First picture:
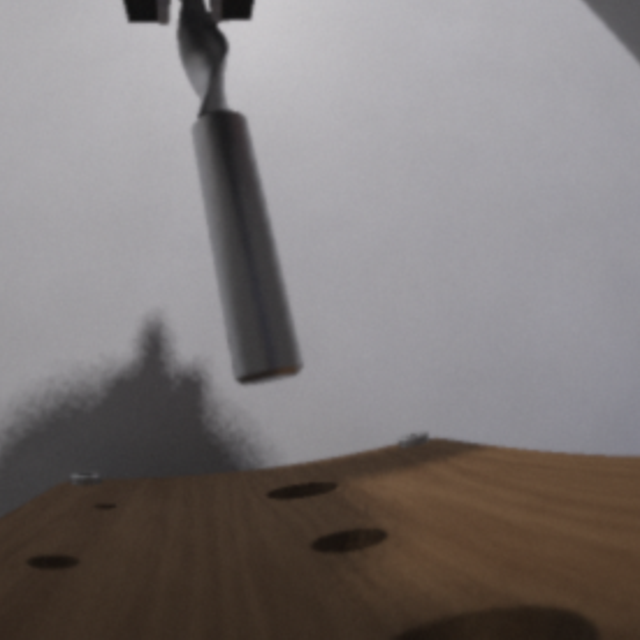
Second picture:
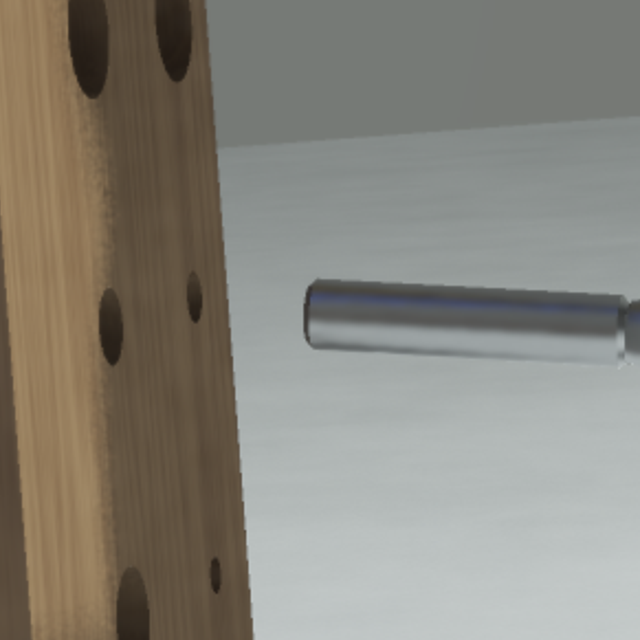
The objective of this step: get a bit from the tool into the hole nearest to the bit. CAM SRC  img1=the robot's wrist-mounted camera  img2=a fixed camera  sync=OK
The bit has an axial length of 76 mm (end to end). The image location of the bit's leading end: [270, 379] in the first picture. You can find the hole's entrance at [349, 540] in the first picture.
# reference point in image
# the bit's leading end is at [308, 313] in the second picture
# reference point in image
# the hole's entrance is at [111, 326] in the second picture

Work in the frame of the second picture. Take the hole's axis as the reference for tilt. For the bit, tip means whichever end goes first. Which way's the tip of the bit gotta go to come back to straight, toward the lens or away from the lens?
Away
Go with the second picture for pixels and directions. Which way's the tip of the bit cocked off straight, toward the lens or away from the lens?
Toward
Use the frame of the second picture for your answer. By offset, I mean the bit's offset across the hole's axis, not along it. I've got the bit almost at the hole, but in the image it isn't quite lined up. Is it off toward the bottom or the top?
top
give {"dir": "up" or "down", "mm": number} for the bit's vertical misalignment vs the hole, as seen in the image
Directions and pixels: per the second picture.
{"dir": "up", "mm": 0.6}
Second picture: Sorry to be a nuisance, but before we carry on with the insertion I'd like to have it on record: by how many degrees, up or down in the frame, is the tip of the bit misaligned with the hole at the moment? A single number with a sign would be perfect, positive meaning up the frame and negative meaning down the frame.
+5.2°
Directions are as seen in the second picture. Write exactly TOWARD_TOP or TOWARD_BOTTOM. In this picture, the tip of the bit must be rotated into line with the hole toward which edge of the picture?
TOWARD_BOTTOM
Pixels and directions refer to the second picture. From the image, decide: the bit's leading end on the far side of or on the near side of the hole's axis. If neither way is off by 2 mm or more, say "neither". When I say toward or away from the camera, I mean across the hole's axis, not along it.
far side
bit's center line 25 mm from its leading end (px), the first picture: [230, 181]
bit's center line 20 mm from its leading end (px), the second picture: [494, 324]
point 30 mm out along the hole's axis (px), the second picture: [381, 316]
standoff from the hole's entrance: 2.04 cm
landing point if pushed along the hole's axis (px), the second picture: [128, 320]
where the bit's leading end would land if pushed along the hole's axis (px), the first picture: [290, 551]
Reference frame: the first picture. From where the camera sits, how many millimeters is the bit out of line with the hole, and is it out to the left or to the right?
6.3 mm, to the left
